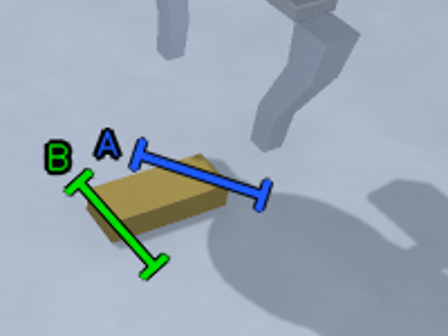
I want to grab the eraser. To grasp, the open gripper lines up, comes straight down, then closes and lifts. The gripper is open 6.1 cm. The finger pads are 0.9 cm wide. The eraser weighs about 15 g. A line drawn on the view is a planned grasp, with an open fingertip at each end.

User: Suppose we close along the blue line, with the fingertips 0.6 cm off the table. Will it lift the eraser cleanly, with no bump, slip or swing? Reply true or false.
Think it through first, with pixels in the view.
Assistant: Open fingertips: (138, 154) and (263, 195)
Way in: clear.
The fingers overlap it by 0.7 cm from their tips.
They meet a corner or a slope.
That's too steep for friction to hold.
Answer: false
